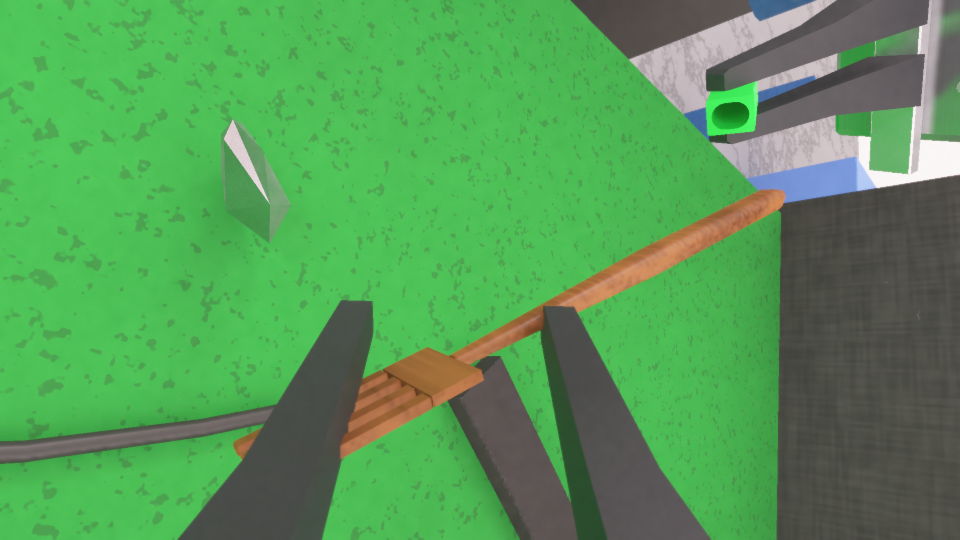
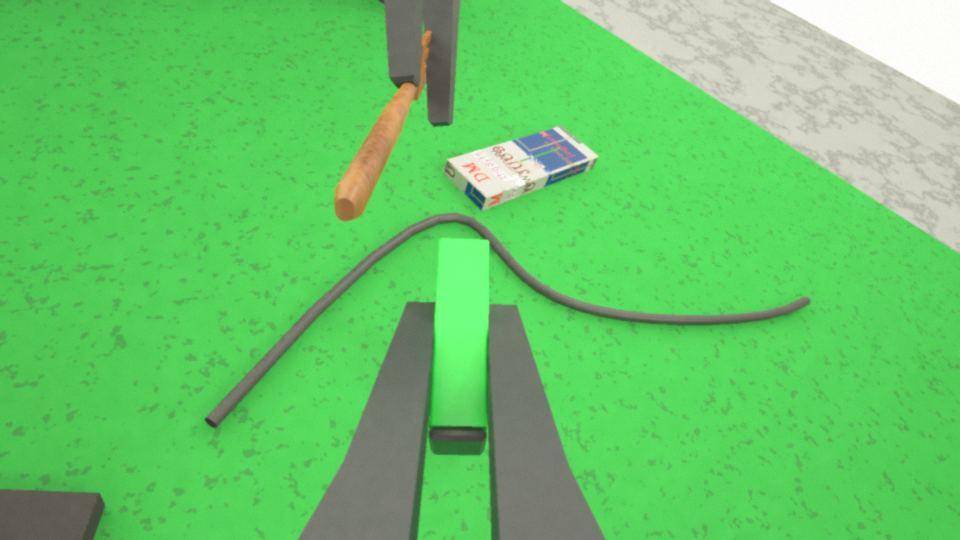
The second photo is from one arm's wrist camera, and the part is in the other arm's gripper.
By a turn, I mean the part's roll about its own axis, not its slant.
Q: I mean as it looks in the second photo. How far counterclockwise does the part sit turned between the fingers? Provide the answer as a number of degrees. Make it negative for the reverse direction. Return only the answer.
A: -26.5
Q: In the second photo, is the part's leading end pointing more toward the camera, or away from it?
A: toward
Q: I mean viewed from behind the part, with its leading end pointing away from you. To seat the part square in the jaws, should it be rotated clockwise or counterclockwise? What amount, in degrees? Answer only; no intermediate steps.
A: 26.5° clockwise
